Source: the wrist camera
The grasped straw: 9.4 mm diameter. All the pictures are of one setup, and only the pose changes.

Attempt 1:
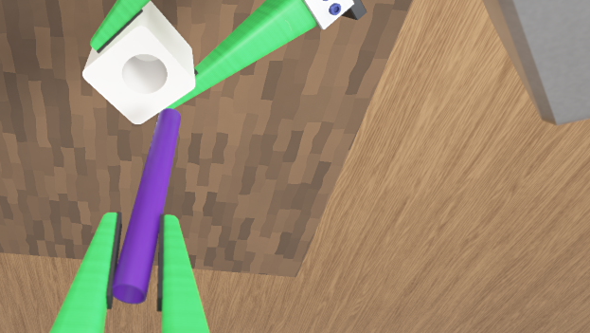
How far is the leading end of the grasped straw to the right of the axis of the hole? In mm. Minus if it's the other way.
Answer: 11.4

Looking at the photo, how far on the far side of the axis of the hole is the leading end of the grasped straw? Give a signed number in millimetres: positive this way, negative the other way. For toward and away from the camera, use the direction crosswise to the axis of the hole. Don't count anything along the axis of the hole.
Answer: 12.9

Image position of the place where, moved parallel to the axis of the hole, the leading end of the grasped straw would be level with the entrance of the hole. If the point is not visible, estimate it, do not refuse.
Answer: (169, 101)

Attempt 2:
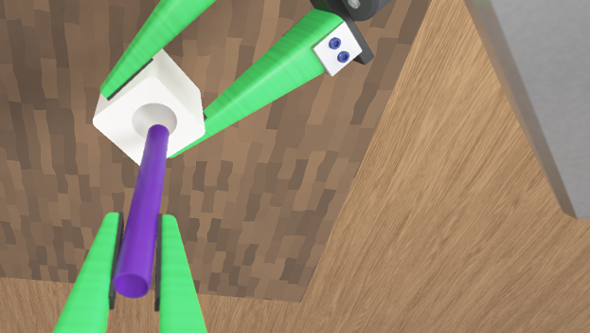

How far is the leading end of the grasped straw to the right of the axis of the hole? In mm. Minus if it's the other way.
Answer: 1.9

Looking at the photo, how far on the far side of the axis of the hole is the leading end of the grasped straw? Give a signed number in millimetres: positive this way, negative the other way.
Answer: 5.5

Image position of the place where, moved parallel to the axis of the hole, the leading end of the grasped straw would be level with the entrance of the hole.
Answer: (158, 132)

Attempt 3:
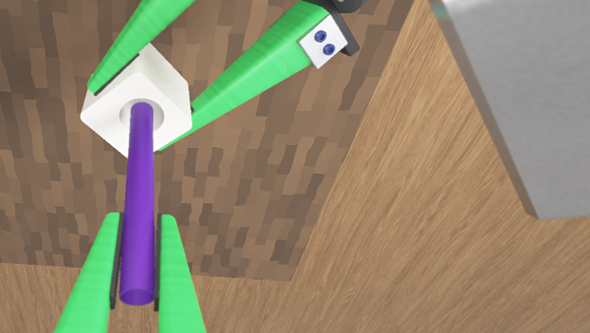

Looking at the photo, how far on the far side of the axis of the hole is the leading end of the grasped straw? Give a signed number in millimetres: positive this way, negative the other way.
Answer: -4.8

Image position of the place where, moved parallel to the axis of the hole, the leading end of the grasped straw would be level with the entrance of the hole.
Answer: (142, 107)

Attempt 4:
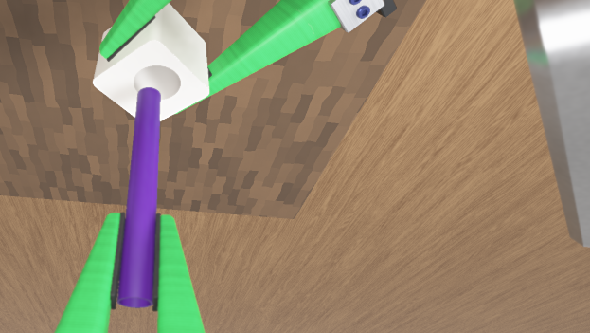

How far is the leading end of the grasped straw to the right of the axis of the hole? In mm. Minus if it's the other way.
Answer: -2.9

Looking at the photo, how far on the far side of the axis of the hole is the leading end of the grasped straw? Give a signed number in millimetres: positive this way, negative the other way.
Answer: 1.3

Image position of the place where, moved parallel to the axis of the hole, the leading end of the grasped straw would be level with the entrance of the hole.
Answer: (149, 85)
